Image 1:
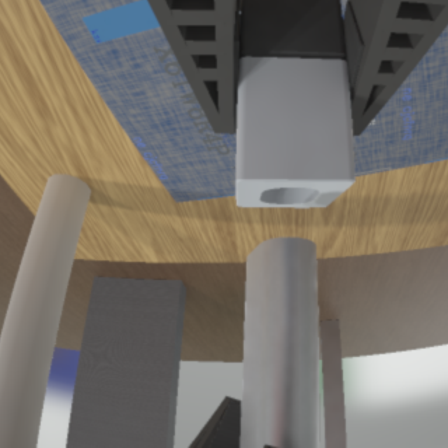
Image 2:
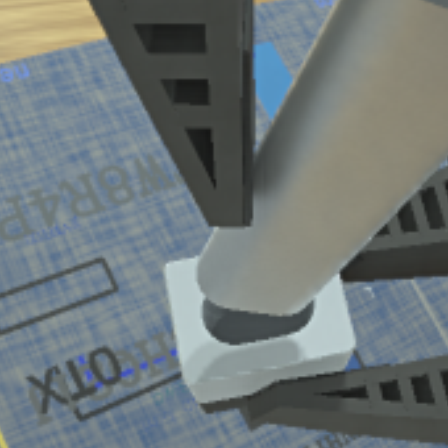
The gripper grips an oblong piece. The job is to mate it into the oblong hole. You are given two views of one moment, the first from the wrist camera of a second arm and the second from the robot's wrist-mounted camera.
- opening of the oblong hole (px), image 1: (288, 196)
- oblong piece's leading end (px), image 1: (280, 253)
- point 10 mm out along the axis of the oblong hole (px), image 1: (288, 239)
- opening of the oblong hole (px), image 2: (258, 307)
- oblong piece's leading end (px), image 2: (255, 278)
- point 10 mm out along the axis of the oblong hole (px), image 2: (257, 293)
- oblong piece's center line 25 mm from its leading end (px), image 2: (297, 221)
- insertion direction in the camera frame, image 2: [-0.02, 0.43, 0.90]
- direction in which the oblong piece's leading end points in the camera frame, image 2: [-0.28, 0.48, 0.83]
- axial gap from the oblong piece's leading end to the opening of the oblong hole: 13.1 mm
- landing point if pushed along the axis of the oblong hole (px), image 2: (256, 297)
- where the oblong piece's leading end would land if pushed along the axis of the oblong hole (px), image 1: (280, 196)

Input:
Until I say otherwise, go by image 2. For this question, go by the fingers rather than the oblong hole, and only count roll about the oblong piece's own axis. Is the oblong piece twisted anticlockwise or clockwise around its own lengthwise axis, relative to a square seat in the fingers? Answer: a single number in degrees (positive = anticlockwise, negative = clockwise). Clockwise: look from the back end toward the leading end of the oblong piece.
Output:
-2

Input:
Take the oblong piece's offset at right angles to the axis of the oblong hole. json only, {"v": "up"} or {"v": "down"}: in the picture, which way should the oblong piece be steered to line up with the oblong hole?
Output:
{"v": "down"}

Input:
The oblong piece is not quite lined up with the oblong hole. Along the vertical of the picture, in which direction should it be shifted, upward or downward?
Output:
Downward

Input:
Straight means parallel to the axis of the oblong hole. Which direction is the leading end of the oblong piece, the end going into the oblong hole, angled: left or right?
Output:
left

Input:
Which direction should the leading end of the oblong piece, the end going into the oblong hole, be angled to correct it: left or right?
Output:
right

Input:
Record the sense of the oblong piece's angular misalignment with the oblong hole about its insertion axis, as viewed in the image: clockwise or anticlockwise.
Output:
clockwise

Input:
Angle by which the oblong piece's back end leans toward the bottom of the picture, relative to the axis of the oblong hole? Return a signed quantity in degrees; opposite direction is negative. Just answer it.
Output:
-4

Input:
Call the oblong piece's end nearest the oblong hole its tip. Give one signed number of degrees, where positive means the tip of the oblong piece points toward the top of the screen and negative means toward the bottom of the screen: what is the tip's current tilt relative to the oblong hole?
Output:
-4

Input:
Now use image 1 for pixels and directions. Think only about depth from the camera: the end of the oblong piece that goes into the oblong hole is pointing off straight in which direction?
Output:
Away from the camera

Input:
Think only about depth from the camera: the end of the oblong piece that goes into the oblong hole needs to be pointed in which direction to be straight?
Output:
Toward the camera
